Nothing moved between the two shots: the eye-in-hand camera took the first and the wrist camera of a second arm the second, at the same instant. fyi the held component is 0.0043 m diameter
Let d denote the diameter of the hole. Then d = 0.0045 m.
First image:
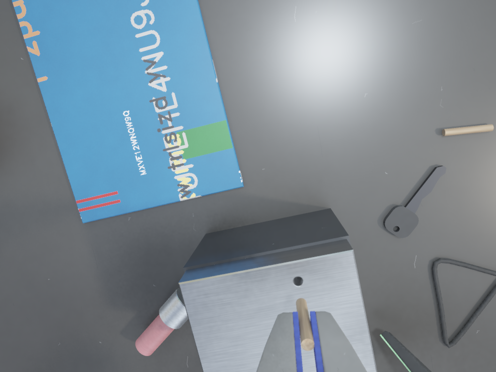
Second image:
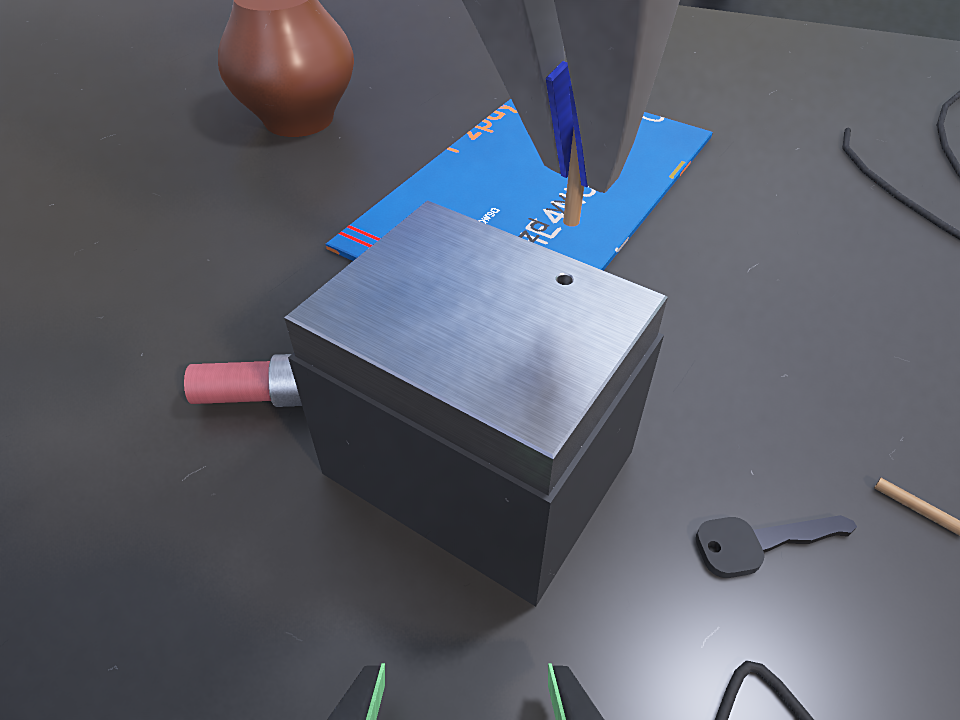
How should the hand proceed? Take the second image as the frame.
It's lined up and straight, so guide it straight in.
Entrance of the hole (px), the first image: (298, 281)
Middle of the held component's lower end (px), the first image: (301, 303)
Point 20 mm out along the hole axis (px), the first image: (301, 303)
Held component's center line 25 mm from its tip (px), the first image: (307, 340)
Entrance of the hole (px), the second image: (564, 279)
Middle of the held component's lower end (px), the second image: (571, 221)
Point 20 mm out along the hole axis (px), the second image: (571, 220)
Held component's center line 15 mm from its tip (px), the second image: (577, 171)
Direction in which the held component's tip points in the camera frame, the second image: [-0.01, 0.68, 0.74]
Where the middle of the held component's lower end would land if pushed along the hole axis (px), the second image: (564, 279)
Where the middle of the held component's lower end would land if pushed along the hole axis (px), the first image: (298, 281)
